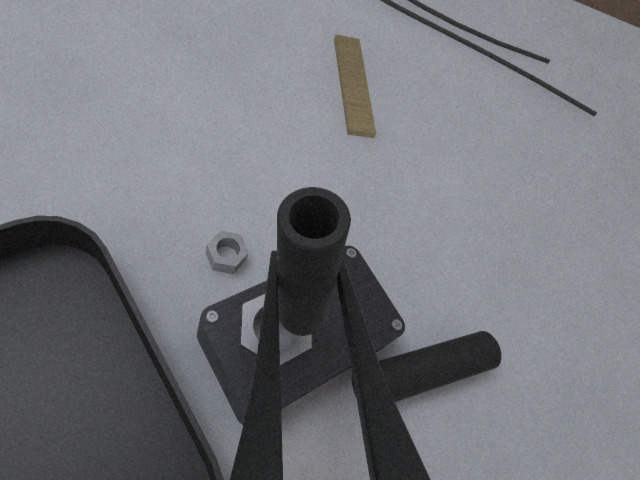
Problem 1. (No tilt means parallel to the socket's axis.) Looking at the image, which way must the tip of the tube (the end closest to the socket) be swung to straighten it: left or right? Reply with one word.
left
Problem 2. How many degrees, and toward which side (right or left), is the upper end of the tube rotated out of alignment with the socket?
12° to the left
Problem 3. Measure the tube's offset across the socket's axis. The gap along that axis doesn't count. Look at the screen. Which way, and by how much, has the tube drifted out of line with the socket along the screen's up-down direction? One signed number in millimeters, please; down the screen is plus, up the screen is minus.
-0.9 mm
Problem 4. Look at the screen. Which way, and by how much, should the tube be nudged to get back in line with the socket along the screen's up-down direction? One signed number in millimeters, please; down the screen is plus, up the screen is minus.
+0.9 mm
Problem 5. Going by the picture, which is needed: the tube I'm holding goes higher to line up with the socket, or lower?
lower
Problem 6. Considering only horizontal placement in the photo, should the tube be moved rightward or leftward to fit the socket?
It should be moved leftward.
